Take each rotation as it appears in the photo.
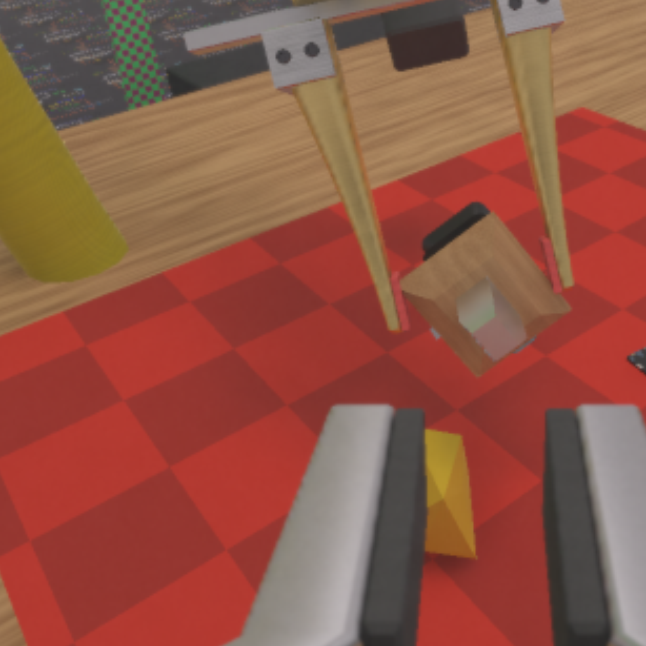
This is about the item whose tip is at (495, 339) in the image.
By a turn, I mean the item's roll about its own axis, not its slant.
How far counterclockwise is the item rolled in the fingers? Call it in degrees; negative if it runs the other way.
25
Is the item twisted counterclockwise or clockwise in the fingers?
Counterclockwise
